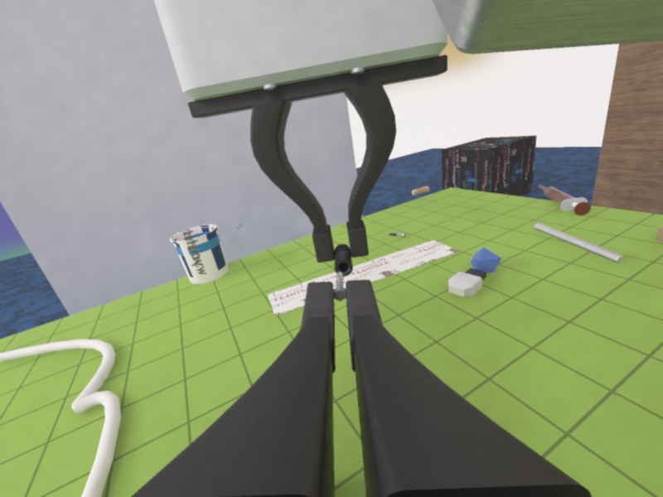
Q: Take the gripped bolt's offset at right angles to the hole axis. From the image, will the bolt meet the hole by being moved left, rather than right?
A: No

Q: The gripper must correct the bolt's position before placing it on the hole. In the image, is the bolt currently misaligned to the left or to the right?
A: To the left

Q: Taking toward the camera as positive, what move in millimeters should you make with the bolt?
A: -2.2 mm
